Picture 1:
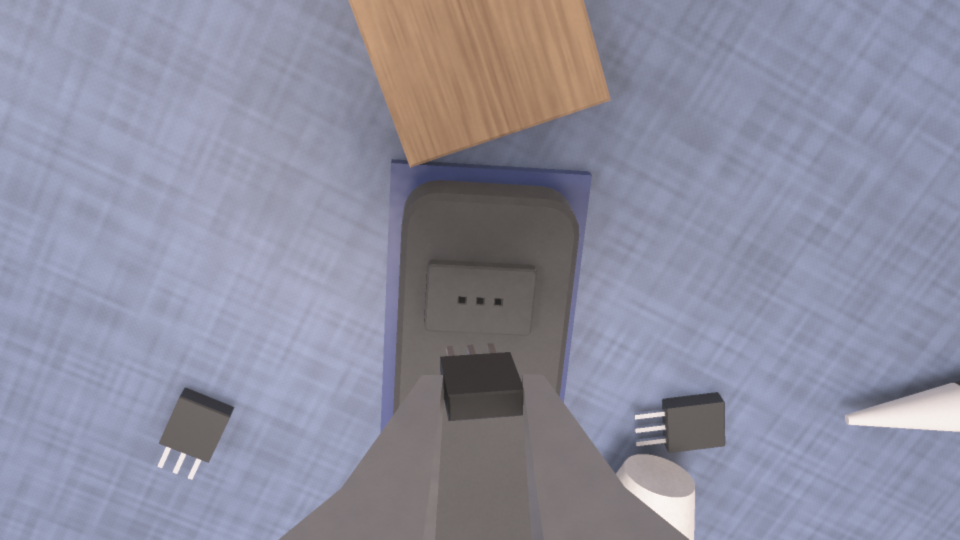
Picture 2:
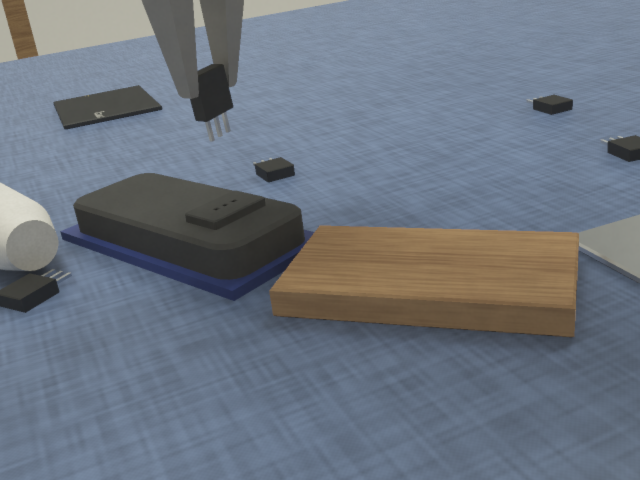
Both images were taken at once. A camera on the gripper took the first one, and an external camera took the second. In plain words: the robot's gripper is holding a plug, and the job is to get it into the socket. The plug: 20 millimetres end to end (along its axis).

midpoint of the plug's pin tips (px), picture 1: (469, 347)
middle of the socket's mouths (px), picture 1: (480, 301)
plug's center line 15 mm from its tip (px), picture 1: (482, 390)
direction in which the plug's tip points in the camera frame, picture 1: [-0.14, -0.36, 0.92]
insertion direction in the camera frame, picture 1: [-0.05, -0.36, 0.93]
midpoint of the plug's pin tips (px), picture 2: (220, 136)
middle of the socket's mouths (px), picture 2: (225, 204)
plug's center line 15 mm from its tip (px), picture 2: (208, 86)
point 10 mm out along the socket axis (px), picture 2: (219, 173)
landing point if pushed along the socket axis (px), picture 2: (231, 201)
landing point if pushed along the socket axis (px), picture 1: (466, 300)

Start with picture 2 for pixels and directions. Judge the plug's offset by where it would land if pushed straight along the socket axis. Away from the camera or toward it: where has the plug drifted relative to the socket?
Away from it

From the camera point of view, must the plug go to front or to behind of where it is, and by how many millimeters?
To front, 1.7 mm

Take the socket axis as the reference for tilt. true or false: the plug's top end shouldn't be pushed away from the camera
false

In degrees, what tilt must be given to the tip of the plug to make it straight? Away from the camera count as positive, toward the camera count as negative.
-3.4°

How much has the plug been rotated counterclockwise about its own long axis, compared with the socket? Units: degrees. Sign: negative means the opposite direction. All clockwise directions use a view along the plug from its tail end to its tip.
4.5

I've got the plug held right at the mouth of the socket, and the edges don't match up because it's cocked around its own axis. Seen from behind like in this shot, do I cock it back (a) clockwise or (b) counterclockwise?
a

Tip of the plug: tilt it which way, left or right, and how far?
4.0° to the left

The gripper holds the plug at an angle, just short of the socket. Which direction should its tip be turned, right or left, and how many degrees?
Left, 4.0 degrees
